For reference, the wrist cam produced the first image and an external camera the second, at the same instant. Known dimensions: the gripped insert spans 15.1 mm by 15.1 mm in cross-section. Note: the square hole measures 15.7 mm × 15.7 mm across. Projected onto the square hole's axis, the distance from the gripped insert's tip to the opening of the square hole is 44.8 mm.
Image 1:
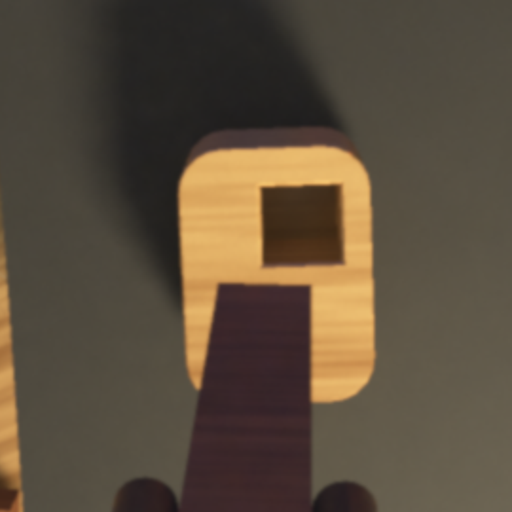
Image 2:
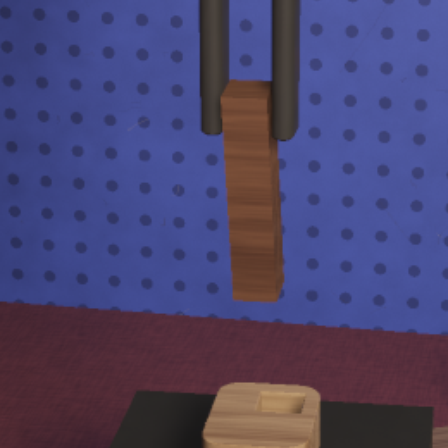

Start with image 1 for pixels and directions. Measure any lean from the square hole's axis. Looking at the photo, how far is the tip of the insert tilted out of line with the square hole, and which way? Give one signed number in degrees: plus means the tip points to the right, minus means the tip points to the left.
2°
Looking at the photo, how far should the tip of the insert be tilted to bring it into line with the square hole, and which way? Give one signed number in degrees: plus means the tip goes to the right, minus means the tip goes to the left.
-2°
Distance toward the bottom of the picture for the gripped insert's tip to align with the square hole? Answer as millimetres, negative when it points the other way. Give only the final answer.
-7
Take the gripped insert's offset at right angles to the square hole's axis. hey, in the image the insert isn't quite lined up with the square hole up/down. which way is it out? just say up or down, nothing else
down
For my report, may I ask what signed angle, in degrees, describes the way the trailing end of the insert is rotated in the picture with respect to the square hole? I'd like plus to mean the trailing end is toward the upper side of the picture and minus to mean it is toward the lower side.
-8°
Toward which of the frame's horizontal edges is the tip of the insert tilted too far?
Toward the top edge
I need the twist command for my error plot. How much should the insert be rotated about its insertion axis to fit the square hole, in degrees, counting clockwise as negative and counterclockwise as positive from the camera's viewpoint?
3°
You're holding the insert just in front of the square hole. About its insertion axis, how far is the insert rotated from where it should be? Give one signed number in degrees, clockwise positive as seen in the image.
+3°
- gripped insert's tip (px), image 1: (264,326)
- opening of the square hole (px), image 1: (301,224)
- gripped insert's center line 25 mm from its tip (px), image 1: (258,400)
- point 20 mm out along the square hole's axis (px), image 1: (303,249)
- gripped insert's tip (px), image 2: (258,290)
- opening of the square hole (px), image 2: (280,402)
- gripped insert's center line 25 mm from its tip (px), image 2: (255,226)
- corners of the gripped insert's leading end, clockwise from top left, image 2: (241,279), (284,281), (276,302), (233,300)
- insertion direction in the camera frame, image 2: [-0.02, 0.94, 0.35]
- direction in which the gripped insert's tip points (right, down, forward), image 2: [0.02, 0.88, 0.48]
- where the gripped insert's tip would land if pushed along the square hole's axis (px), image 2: (258,408)
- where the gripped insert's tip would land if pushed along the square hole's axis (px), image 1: (265,259)
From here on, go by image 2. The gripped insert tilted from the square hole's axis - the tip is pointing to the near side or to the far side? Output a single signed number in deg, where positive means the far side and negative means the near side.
8
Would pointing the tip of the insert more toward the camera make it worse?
No
